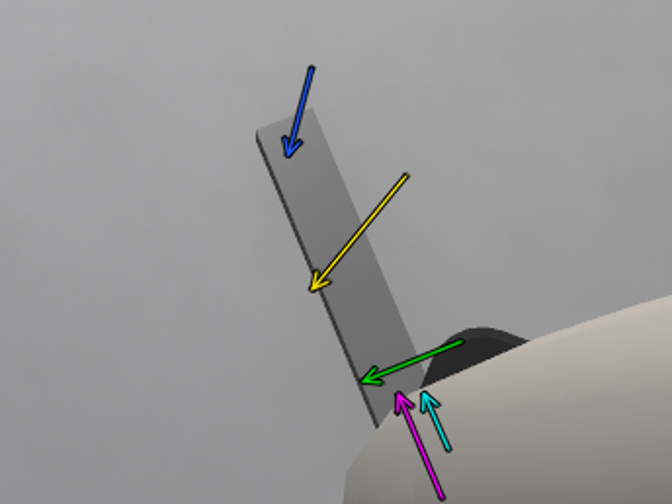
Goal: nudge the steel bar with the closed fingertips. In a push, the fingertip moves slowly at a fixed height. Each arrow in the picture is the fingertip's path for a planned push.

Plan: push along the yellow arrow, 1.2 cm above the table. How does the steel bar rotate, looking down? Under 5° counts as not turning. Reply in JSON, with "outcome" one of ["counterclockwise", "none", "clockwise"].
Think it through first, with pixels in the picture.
The push goes from (406, 175) to (312, 288).
In the picture, it goes mostly down.
The center of mass is at (346, 273).
The push's line passes left of the center of mass.
Pushing down, left of the center of mass, turns it counterclockwise.
Answer: {"outcome": "counterclockwise"}
